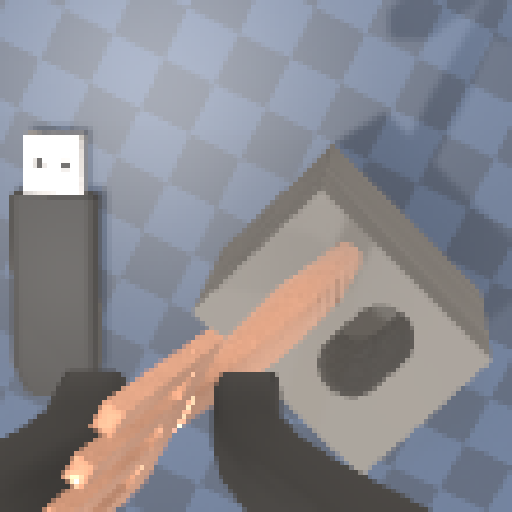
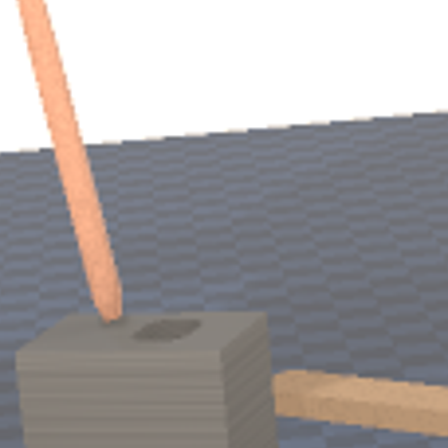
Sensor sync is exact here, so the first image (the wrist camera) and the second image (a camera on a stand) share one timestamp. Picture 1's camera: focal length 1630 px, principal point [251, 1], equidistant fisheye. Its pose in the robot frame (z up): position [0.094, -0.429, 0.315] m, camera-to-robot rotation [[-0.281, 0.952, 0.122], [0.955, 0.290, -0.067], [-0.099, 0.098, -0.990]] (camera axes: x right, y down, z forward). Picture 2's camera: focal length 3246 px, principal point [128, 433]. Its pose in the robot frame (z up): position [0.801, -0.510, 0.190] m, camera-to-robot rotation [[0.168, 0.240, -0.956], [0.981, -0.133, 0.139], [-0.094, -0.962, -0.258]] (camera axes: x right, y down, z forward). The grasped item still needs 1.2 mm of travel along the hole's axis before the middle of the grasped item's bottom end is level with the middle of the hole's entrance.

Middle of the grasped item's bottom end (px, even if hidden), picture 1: [339, 272]
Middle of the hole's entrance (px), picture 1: [366, 351]
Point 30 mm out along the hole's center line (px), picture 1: [360, 410]
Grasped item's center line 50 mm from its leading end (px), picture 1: [285, 318]
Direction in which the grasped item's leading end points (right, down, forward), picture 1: [0.20, 0.04, 0.98]
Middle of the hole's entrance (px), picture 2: [167, 330]
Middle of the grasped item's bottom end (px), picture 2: [113, 316]
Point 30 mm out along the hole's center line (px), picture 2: [153, 183]
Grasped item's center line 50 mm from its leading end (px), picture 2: [51, 78]
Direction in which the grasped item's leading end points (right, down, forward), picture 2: [0.25, 0.95, 0.18]
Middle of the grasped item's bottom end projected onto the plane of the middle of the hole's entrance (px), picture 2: [113, 322]
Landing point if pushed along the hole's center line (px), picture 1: [339, 271]
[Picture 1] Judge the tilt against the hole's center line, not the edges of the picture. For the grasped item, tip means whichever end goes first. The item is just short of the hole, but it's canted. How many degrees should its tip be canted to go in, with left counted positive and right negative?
+7.0°
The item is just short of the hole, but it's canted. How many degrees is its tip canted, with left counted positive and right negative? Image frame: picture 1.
-7.0°
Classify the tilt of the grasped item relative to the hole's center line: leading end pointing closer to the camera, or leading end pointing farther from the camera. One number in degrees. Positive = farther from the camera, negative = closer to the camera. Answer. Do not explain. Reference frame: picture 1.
6.8
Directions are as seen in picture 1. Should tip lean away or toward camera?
toward
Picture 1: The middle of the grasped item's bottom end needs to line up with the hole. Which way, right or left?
Right
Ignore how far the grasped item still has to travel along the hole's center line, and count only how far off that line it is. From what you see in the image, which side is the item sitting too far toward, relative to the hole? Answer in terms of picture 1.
The left
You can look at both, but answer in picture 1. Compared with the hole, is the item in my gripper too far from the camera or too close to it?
It's too close to the camera.
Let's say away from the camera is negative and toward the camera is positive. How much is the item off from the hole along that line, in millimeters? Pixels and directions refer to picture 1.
+13.8 mm
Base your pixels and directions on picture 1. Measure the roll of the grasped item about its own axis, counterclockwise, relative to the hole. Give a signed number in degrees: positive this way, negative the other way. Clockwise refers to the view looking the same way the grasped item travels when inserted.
17.4
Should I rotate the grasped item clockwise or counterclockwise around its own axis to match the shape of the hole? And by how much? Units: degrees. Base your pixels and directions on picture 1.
Clockwise, 17.4°
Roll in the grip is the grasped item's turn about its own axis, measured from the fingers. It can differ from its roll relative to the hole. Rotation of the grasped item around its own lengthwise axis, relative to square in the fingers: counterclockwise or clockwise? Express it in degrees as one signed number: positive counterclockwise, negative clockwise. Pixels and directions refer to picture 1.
-28.8
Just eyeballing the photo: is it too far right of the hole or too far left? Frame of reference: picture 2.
It's too far left.
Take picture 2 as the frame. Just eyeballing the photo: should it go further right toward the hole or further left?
It should go further right.
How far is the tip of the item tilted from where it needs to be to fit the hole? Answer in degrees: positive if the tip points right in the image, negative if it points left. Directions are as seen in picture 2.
+8.8°
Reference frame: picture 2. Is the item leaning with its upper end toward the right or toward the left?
Its upper end is leaning toward the left.
